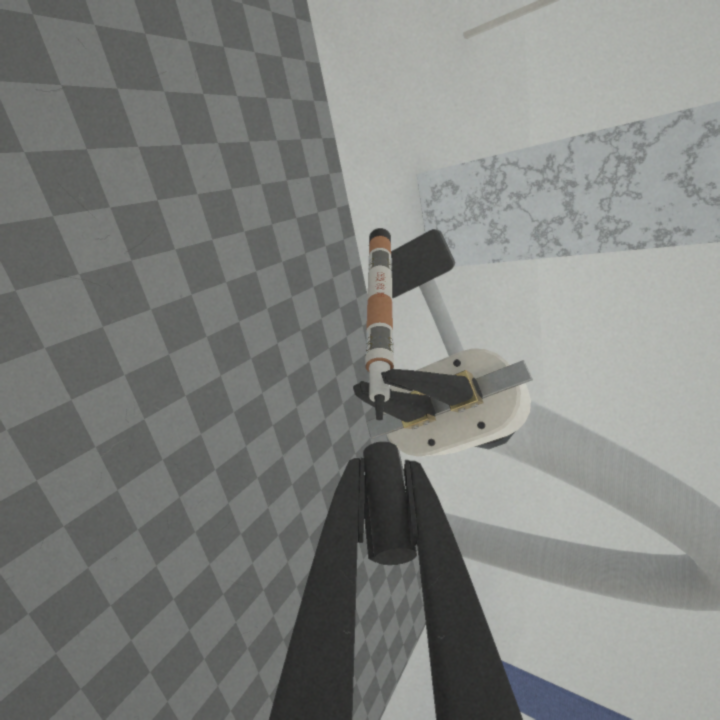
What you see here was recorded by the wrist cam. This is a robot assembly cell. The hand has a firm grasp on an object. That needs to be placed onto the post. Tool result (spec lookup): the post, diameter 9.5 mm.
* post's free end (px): [379, 418]
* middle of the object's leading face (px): [380, 451]
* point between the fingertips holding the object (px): [384, 463]
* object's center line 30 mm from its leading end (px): [391, 530]
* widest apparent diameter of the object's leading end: 35 px
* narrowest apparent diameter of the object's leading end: 20 px
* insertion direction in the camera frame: [0.04, -0.77, 0.64]
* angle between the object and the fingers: 17.3°
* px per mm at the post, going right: 2.4
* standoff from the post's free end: 1.87 cm
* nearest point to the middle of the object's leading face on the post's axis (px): [379, 460]
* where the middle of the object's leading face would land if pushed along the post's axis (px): [380, 408]
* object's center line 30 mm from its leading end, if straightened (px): [380, 534]
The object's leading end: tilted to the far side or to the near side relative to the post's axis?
far side
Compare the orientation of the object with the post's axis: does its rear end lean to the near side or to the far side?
near side
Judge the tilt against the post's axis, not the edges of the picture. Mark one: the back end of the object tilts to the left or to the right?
right
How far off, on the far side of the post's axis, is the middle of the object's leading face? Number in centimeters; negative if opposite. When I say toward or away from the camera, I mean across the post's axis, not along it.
-0.76
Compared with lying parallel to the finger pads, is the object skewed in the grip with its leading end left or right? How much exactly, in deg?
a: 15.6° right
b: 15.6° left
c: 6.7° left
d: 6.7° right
c
